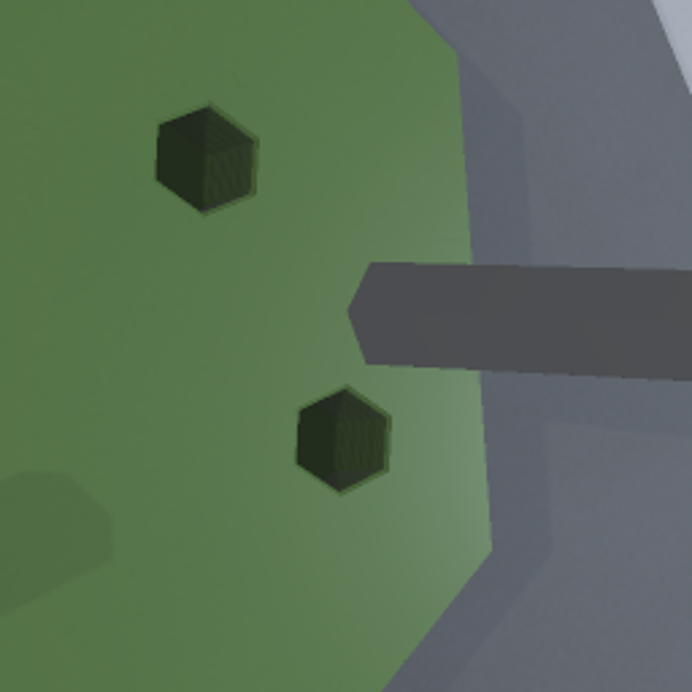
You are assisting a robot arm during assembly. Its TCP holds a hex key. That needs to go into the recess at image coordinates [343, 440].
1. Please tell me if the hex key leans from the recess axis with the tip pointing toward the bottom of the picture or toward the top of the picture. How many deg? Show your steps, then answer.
Tip at [383, 314]
20 mm back along its center line: [591, 322]
If it were straight, that would be at [504, 294]
The difference has a component of 34.9 px toward the bottom of the picture
At about 13.79 px/mm, that's 34.9 / 13.79 = 2.5 mm
Its rear end leans asin(2.5 / 20) = 7° that way, so its tip points toward the top of the picture
Final answer: 7° up
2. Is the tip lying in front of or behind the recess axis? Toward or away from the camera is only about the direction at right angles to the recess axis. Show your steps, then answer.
Tip at [383, 314], recess at [343, 440]
Gap along the axis ≈ 33.0 mm
Pushed straight in, it lands at [226, 340]
Its miss has a component of 102.6 px toward the viewer
Scale that way ≈ 10.81 px/mm
Offset = 102.6 / 10.81 = 9.5 mm
Final answer: In front
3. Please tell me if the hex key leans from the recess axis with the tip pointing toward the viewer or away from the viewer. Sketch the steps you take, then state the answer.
If it were straight, the hex key would be seen about 25° from end-on
It's seen about 47° from end-on
Its rear end leans 47 - 25 = 22° away from the viewer, so its tip points toward the viewer
Final answer: Toward
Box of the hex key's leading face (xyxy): [349, 269, 417, 358]
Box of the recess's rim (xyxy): [297, 391, 387, 489]
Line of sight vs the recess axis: 23°
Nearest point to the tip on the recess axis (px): [511, 429]
